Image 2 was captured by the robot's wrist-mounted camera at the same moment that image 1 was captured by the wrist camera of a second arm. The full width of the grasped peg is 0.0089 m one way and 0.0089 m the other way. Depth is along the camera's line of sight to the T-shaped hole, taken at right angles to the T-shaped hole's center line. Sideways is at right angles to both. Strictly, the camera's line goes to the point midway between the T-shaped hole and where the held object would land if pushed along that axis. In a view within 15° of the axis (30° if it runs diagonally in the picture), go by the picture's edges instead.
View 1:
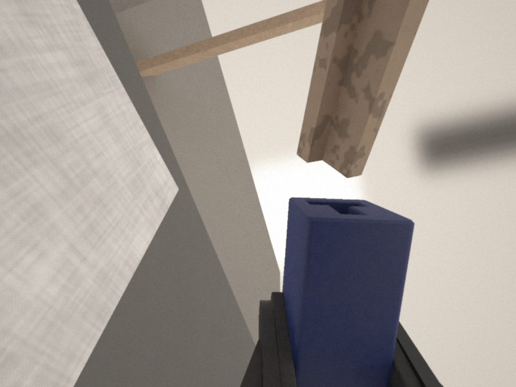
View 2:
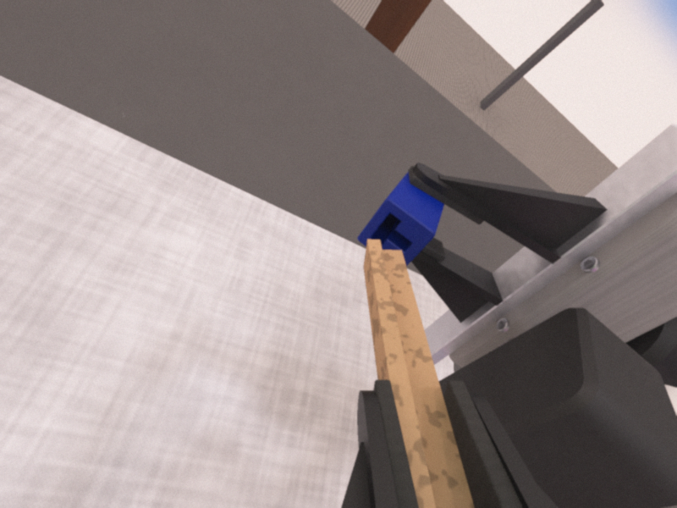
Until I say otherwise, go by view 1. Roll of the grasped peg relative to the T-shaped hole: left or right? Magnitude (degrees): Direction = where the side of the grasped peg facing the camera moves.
right, 26°
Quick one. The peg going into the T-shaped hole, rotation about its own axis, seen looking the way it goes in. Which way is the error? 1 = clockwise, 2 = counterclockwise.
2
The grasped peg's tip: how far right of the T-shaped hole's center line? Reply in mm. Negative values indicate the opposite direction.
-1.8
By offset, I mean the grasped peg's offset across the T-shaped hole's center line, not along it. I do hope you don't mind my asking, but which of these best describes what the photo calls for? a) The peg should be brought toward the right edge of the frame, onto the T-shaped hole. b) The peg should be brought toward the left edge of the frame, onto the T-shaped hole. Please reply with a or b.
a
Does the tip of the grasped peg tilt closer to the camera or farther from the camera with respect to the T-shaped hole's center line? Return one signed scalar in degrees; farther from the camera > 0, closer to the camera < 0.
24
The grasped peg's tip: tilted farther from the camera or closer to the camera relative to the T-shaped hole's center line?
farther
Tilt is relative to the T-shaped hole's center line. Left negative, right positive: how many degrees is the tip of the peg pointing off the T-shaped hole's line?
-10°
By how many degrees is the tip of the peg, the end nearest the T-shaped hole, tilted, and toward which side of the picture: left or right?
10° to the left
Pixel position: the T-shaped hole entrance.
(341, 206)
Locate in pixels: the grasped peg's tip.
(334, 164)
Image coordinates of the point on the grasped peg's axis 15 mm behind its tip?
(365, 60)
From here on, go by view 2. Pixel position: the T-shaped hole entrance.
(393, 237)
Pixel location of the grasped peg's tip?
(382, 253)
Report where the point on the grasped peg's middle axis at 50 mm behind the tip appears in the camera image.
(433, 496)
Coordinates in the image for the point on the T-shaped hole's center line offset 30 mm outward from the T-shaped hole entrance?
(358, 300)
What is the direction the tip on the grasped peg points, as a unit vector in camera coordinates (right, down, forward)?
[-0.02, -0.64, 0.77]
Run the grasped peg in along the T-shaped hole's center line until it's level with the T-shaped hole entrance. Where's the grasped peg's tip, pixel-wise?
(389, 241)
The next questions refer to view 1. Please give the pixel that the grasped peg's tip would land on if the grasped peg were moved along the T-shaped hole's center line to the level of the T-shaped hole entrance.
(330, 206)
